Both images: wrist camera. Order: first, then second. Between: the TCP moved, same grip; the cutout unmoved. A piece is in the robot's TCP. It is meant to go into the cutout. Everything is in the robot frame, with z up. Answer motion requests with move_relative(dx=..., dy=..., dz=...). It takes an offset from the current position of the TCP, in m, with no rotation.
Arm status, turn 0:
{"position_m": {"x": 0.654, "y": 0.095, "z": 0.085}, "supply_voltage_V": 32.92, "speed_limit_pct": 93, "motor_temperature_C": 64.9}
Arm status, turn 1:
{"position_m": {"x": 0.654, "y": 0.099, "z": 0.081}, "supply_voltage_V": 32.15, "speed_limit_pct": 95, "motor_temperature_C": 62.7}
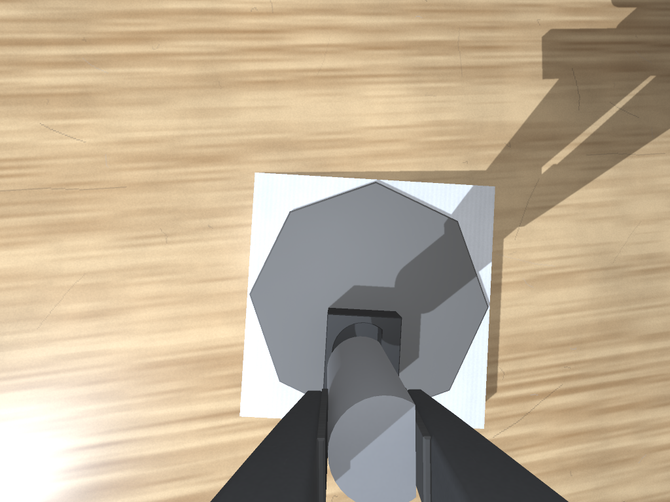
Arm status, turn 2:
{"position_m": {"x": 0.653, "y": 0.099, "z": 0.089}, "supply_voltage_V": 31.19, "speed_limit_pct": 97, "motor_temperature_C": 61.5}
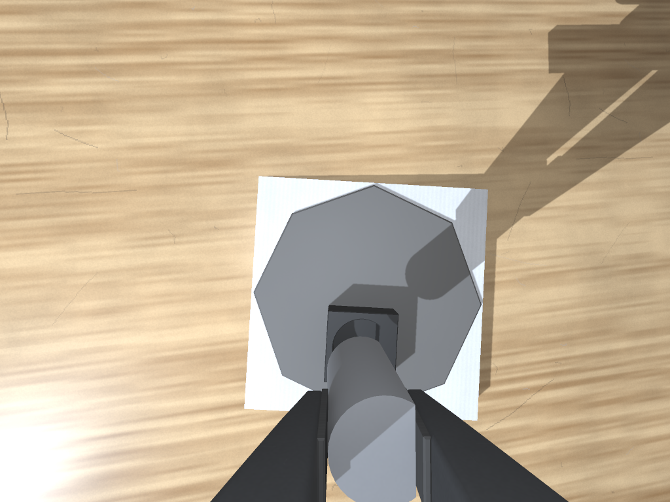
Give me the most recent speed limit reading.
97%

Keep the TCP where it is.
move_relative(dx=0.000, dy=0.000, dz=0.000)
